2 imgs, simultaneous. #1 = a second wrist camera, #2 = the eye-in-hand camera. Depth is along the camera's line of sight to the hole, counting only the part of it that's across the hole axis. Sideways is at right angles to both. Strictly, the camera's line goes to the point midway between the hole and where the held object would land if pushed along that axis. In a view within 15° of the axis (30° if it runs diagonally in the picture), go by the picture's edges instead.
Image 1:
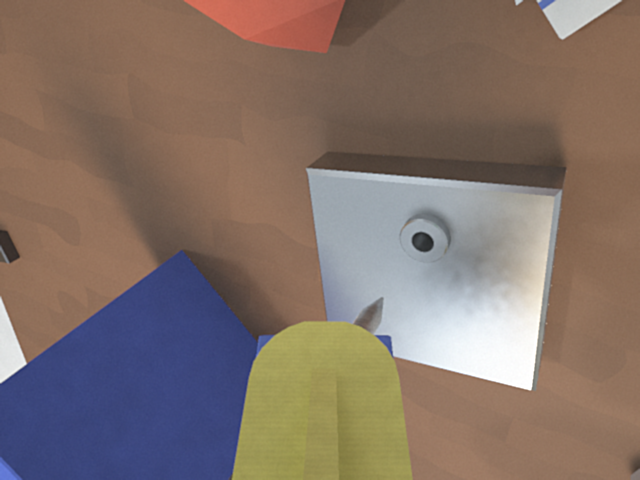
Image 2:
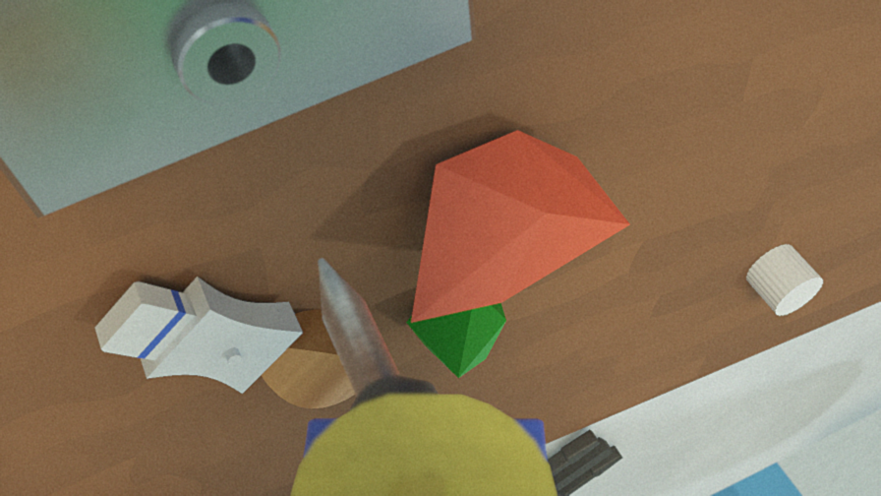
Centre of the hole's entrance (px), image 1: (422, 242)
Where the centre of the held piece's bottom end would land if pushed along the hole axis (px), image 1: (425, 230)
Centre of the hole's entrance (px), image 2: (231, 64)
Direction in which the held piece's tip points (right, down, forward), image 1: [0.41, -0.45, 0.79]

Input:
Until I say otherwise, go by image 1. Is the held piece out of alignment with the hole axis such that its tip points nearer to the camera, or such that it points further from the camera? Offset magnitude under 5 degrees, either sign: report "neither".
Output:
neither

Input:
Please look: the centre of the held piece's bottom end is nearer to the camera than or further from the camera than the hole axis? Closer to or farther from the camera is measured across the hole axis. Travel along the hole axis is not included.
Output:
Nearer
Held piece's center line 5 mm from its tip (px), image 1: (373, 312)
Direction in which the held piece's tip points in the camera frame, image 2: [-0.41, -0.73, 0.54]
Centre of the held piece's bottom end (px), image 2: (321, 260)
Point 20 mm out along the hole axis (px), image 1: (394, 287)
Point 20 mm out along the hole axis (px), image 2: (291, 180)
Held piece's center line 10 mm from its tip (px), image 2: (357, 340)
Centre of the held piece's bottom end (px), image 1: (382, 298)
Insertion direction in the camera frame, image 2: [-0.43, -0.70, 0.56]
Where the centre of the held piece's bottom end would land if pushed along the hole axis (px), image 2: (233, 87)
